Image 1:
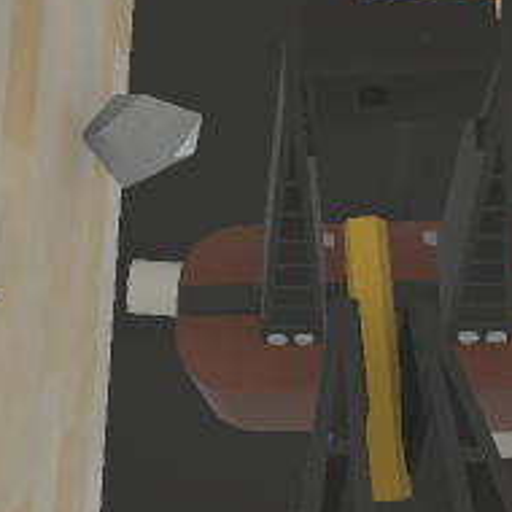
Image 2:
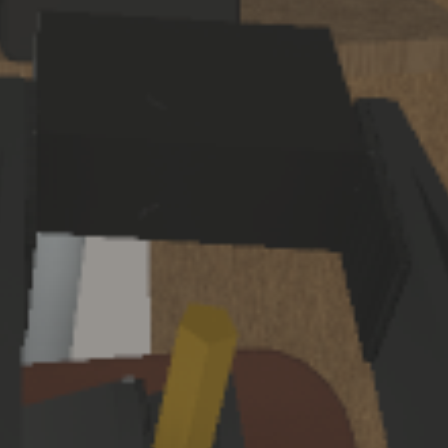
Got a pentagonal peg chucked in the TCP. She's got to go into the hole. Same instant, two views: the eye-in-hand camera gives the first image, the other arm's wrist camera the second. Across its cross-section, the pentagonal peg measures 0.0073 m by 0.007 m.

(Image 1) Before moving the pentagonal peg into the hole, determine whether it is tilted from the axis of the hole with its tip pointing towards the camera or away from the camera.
towards

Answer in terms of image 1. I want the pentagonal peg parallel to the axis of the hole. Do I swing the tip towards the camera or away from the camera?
away

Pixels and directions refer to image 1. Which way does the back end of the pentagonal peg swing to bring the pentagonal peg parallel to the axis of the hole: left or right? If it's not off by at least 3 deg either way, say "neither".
neither

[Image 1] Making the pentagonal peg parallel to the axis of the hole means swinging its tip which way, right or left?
right

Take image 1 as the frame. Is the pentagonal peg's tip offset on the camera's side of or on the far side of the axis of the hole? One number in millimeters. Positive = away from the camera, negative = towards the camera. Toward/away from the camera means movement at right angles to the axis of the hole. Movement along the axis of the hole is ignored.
+1.5

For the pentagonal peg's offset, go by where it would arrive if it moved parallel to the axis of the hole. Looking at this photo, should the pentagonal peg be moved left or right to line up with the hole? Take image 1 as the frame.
It should be moved right.

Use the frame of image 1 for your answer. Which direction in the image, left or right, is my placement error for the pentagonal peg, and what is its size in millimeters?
Left, 2.6 mm
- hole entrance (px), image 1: (373, 96)
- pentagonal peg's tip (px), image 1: (363, 221)
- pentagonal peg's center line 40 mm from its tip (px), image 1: (384, 469)
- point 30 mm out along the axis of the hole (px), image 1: (381, 253)
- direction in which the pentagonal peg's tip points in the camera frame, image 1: [-0.04, -0.96, 0.29]
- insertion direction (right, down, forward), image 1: [0.02, -0.91, 0.41]
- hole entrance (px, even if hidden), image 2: (213, 176)
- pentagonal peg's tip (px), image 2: (208, 322)
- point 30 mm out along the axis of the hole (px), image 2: (179, 344)
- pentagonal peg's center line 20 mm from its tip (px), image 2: (182, 438)
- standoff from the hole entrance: 23.6 mm
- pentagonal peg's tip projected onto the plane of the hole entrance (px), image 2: (237, 187)
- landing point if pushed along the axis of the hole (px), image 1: (358, 101)
